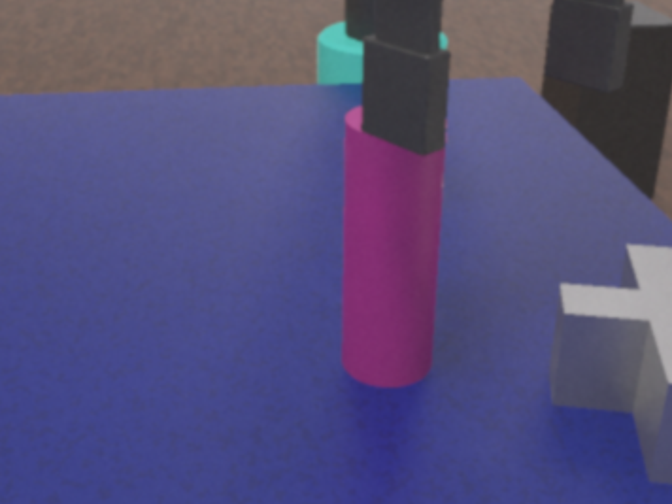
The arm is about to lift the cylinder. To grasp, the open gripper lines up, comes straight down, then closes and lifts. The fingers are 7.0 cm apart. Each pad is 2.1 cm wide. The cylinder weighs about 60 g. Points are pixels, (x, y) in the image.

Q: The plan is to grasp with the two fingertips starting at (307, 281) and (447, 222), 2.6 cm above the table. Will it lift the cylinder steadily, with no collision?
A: No
